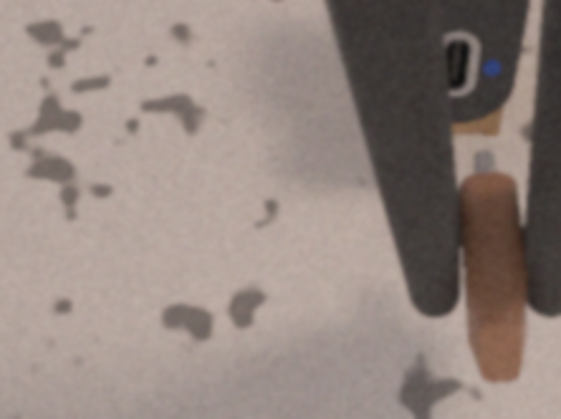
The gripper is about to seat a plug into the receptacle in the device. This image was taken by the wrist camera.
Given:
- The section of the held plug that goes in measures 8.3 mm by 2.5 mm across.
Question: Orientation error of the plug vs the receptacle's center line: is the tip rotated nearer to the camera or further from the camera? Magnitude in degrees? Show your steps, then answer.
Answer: Tip at [485, 176]
20 mm back along its center line: [496, 310]
If it were straight, that would be at [493, 333]
The difference has a component of 19.0 px nearer to the camera
At about 4.55 px/mm, that's 19.0 / 4.55 = 4.2 mm
Its tail end leans asin(4.2 / 20) = 12° that way, so its tip points further from the camera
Final answer: Further, 12 degrees
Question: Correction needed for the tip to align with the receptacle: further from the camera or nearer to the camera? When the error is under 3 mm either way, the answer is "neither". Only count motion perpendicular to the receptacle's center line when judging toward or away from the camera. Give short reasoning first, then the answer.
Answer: Tip at [485, 176], receptacle at [456, 65]
Gap along the axis ≈ 16.0 mm
Pushed straight in, it lands at [479, 67]
Its miss has a component of 3.5 px further from the camera
Scale that way ≈ 5.84 px/mm
Offset = 3.5 / 5.84 = 0.6 mm
Final answer: neither
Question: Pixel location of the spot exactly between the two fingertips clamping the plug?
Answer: [492, 260]
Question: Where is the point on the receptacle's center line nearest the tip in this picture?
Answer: [460, 174]
